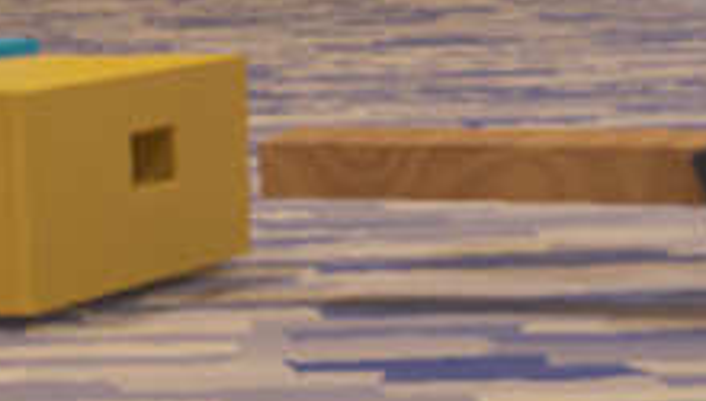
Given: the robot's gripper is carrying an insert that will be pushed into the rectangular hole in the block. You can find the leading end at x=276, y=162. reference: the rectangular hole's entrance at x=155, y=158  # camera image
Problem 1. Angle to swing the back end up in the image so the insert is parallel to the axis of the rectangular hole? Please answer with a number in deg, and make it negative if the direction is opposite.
0
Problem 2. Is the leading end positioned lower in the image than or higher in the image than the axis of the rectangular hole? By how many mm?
0 mm
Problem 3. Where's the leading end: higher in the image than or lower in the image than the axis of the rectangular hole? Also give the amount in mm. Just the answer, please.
0 mm
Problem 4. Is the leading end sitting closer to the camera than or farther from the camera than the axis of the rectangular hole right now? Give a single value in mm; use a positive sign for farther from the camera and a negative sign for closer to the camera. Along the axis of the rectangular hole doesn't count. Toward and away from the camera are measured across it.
-4
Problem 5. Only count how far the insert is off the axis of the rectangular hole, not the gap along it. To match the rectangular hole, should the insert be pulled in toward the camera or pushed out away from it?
Pushed out
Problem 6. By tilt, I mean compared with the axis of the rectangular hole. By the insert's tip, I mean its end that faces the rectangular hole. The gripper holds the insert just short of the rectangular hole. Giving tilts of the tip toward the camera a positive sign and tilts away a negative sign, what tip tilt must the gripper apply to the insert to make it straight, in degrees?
-3°
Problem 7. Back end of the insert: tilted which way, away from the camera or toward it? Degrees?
Away from the camera, 3°
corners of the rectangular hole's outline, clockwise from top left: x=131, y=134, x=176, y=126, x=177, y=181, x=133, y=191
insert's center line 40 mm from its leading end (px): x=598, y=166
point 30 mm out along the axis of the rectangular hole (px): x=378, y=161
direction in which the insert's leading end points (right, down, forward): [-0.90, -0.06, 0.42]
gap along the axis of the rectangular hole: 18 mm
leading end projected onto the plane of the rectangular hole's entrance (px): x=139, y=159
